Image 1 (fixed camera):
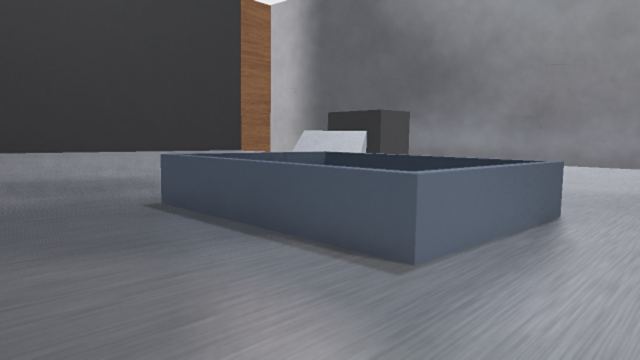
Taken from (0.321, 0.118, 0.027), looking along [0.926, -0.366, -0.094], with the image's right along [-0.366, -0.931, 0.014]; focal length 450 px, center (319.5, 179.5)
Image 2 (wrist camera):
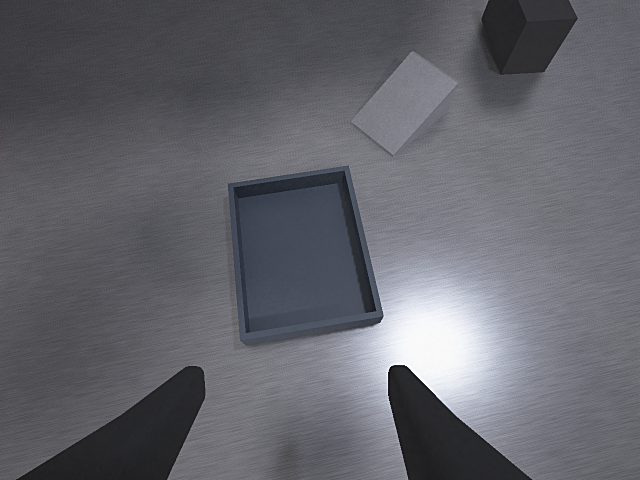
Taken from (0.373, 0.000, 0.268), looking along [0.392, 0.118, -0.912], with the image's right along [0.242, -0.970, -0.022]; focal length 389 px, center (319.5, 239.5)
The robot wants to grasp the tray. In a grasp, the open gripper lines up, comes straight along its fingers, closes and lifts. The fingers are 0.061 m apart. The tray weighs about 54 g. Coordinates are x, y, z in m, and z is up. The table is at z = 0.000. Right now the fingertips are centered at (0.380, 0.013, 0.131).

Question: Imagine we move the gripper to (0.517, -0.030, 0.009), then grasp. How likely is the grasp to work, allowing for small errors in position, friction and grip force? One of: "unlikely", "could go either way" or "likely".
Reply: unlikely

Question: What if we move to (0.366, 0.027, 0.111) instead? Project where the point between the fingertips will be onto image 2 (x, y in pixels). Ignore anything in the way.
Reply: (253, 414)

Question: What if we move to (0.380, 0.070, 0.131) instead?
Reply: (140, 341)

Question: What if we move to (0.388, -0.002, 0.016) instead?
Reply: (338, 388)

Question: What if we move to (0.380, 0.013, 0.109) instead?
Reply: (300, 386)

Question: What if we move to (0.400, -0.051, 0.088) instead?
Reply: (456, 379)

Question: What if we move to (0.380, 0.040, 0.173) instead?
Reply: (175, 341)

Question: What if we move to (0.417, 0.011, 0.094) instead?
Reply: (327, 304)

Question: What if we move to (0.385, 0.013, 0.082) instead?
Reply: (307, 378)
